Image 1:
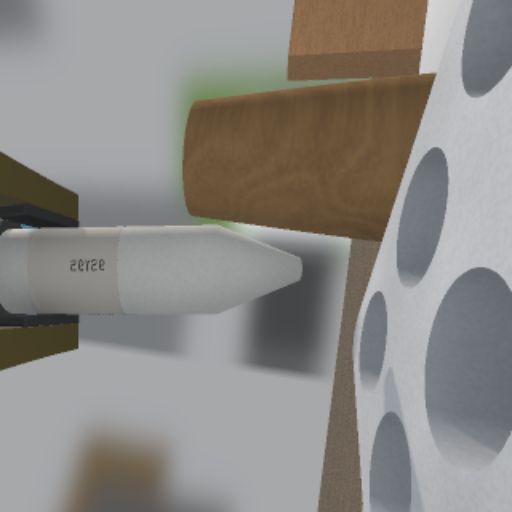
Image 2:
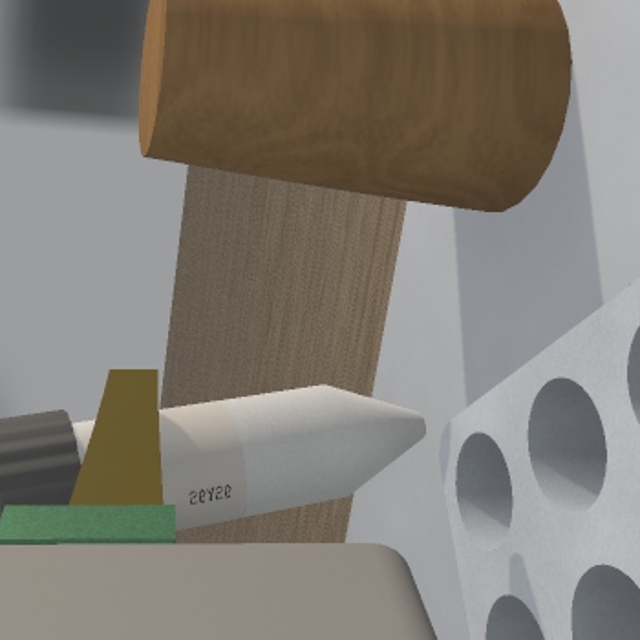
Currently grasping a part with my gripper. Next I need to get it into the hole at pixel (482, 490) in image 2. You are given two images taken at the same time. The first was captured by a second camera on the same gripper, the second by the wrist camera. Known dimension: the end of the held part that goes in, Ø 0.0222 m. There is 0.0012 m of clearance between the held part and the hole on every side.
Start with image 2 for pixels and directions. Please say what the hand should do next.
Swing the part's rear end 11 degrees toward the top of the picture and 6 degrees to the far side, pivoting on its tip. Move the part 13.0 mm toward the bottom of the picture and 8.9 mm to the far side. Then slide it straight in.
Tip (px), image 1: (299, 269)
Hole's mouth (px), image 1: (371, 342)
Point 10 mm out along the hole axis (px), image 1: (326, 336)
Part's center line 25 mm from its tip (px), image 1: (196, 270)
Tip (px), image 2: (418, 425)
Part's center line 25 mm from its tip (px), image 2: (309, 444)
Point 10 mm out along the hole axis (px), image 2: (439, 489)
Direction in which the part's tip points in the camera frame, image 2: [0.95, -0.08, 0.29]
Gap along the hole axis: 18.2 mm
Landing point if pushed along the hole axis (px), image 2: (499, 427)
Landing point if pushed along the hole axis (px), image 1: (381, 276)
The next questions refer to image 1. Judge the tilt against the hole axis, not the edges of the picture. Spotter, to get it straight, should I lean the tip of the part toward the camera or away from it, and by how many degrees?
Toward the camera, 10°
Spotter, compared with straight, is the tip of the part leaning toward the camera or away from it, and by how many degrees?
Away from the camera, 10°
